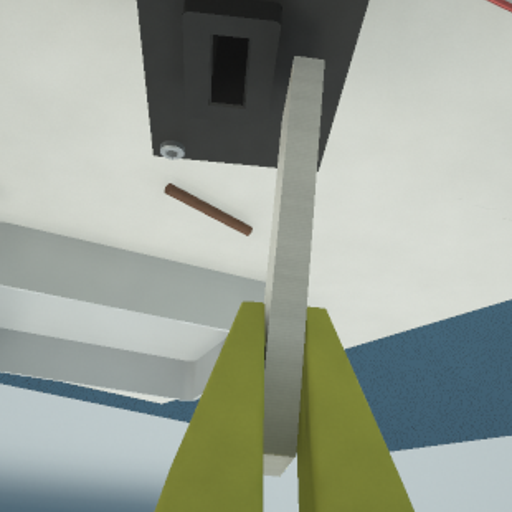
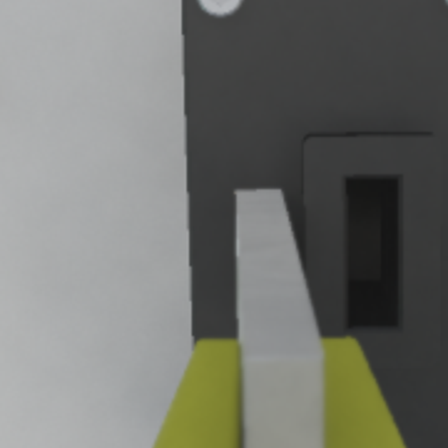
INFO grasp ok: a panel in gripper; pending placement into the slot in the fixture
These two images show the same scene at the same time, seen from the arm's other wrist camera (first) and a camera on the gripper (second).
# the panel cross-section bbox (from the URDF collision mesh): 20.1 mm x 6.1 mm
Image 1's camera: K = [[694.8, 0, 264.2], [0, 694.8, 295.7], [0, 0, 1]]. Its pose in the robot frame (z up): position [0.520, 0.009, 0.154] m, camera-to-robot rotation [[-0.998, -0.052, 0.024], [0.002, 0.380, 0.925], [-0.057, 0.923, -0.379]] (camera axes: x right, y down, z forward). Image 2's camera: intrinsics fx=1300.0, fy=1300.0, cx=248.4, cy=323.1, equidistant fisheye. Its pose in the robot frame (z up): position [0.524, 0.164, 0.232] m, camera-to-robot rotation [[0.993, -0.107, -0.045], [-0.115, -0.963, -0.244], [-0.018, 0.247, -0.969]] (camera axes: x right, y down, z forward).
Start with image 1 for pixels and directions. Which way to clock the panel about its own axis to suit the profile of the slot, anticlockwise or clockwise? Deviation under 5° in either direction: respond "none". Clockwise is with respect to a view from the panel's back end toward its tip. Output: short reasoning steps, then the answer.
Across its tip, its midline runs from [288, 88] to [316, 92]
Matched to the slot, that would run from [288, 88] to [316, 92]
So it's rolled about 0°
Final answer: none
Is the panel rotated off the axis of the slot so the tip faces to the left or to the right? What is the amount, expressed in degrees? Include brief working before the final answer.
Tip at [302, 90]
50 mm back along its center line: [283, 308]
If it were straight, that would be at [292, 311]
The difference has a component of 9.5 px to the left
At about 5.46 px/mm, that's 9.5 / 5.46 = 1.7 mm
Its back end leans asin(1.7 / 50) = 2° that way, so its tip points to the right
Final answer: 2° right
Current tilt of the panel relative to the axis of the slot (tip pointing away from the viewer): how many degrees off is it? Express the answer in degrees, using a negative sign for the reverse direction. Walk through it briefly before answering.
If it were straight, the panel would be seen about 51° from end-on
It's seen about 50° from end-on
Its back end leans 51 - 50 = 1° toward the viewer, so its tip points away from the viewer
Final answer: 1
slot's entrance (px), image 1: [228, 74]
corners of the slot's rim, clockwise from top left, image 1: [212, 36], [249, 40], [242, 107], [210, 104]
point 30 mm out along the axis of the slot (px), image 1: [216, 197]
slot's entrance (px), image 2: [373, 254]
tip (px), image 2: [259, 262]
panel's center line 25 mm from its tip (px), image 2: [265, 308]
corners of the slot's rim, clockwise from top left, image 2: [346, 178], [398, 178], [398, 327], [347, 328]
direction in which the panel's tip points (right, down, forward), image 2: [-0.02, -0.26, 0.96]
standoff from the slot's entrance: 2.4 mm
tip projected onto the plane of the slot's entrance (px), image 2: [259, 258]
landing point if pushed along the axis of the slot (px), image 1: [302, 81]
